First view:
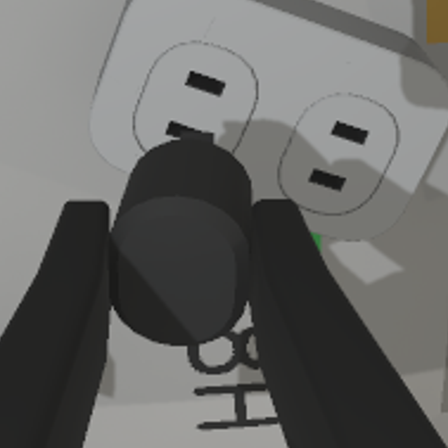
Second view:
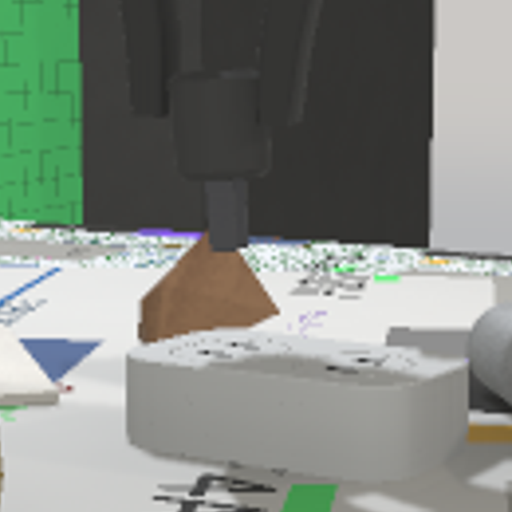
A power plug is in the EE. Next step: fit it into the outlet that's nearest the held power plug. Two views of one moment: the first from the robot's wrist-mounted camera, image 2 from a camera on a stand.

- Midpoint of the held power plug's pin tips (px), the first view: (197, 164)
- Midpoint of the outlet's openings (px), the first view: (195, 108)
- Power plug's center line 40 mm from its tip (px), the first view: (178, 273)
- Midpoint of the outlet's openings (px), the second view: (230, 350)
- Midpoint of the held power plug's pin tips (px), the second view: (230, 249)
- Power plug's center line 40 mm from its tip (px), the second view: (217, 82)
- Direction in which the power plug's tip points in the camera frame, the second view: [0.05, 0.99, 0.16]
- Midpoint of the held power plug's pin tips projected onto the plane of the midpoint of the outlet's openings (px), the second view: (230, 350)
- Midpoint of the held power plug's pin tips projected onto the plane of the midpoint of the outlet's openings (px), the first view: (196, 113)
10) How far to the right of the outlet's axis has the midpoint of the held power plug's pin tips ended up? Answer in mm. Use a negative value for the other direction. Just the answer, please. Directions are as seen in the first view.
0
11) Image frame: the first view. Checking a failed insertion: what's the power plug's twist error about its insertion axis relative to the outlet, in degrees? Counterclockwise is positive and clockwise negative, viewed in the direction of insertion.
20°
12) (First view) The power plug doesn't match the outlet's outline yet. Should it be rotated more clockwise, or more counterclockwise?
It should be rotated more clockwise.
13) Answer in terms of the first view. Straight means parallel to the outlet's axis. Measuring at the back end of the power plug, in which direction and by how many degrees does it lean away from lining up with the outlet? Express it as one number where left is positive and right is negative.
+5°
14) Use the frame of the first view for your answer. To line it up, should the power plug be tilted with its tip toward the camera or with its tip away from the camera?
Tilt it 2° with its tip toward the camera.
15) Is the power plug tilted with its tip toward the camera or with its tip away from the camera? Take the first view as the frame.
It's tilted 2° with its tip away from the camera.
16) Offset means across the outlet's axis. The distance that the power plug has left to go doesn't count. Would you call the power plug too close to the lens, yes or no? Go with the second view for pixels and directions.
Yes
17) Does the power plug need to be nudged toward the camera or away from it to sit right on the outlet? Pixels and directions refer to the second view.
Away from it
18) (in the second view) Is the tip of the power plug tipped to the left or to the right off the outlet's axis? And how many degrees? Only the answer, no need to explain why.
Right, 4 degrees
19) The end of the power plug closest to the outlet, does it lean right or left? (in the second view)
It leans right.
